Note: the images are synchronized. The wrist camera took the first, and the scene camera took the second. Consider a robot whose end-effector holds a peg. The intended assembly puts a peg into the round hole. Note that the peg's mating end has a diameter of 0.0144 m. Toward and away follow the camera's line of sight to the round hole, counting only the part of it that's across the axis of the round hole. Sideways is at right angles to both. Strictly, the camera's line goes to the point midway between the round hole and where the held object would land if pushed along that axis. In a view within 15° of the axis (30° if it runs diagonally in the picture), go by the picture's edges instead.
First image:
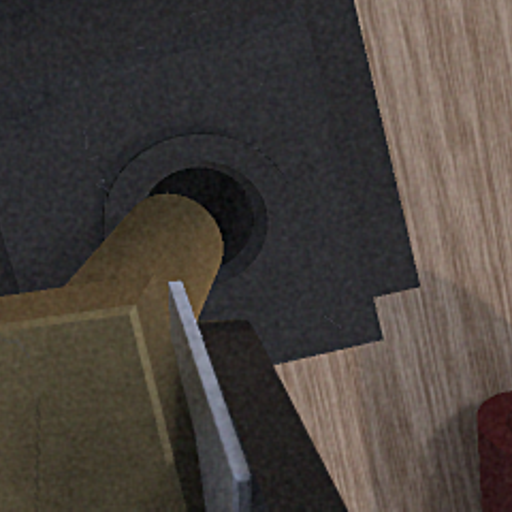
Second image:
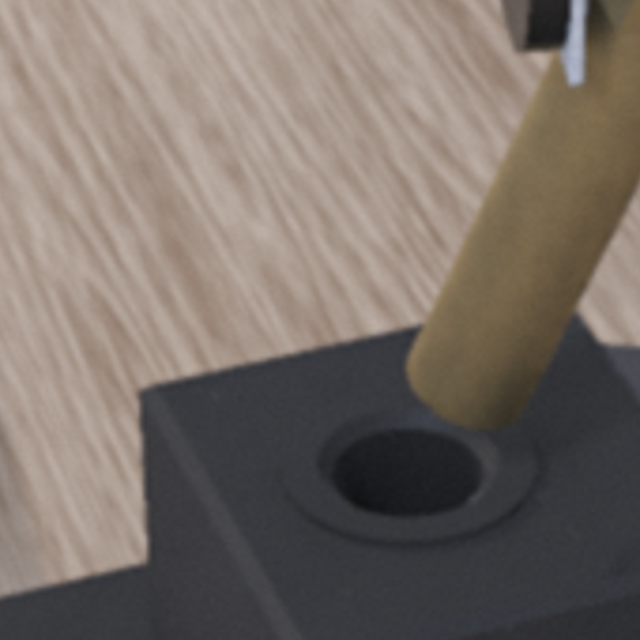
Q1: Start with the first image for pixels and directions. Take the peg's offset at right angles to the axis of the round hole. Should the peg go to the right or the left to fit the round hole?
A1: It should go to the right.
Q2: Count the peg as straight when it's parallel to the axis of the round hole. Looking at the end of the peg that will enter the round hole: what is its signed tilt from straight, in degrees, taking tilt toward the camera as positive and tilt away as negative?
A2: -17.5°
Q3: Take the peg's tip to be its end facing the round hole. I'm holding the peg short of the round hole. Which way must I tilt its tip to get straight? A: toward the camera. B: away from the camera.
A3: A
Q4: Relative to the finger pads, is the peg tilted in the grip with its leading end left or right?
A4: right
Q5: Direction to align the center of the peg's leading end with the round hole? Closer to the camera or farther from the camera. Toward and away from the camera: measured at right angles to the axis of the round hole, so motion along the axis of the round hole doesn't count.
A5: farther
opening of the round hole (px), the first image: [199, 224]
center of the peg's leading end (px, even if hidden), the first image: [173, 240]
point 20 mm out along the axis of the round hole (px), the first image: [226, 289]
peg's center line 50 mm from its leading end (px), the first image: [98, 359]
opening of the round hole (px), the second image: [407, 461]
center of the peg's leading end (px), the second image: [461, 393]
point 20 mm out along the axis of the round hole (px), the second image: [406, 319]
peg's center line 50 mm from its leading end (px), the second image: [617, 77]
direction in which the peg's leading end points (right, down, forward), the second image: [-0.33, 0.64, 0.69]
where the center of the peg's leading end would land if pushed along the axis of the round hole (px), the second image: [461, 473]
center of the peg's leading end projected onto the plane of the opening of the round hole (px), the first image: [160, 207]
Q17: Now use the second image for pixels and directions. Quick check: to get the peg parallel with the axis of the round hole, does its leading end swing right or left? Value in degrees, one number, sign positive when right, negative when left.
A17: 18.8
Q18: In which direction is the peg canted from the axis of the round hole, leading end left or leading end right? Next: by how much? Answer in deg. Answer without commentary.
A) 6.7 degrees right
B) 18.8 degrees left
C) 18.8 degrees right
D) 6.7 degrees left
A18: B
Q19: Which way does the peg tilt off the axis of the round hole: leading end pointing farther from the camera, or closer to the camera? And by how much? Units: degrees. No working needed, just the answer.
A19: farther, 10.1 degrees
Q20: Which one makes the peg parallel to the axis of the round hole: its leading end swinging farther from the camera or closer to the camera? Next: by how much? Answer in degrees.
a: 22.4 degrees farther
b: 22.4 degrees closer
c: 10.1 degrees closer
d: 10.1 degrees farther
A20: c
